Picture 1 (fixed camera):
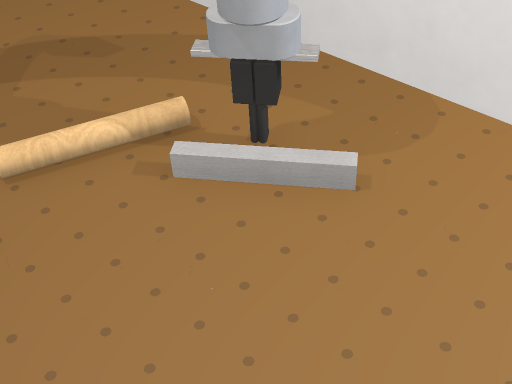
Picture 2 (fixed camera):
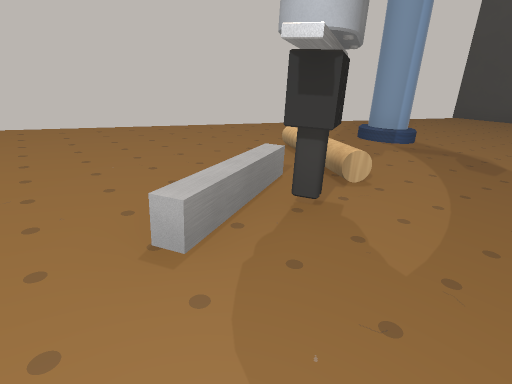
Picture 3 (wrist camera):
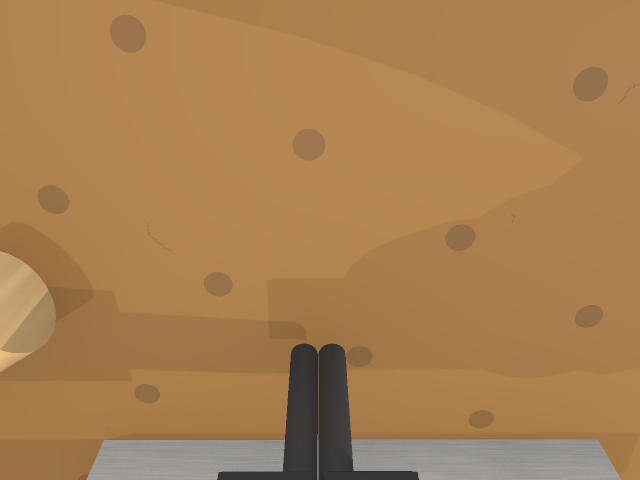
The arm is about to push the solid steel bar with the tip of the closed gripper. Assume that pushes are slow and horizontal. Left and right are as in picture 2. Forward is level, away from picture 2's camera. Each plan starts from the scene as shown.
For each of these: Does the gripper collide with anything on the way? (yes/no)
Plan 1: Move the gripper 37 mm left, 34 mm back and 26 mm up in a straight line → no
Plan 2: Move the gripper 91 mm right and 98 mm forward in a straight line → yes
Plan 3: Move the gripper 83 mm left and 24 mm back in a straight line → yes
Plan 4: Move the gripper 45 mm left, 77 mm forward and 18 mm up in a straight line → yes
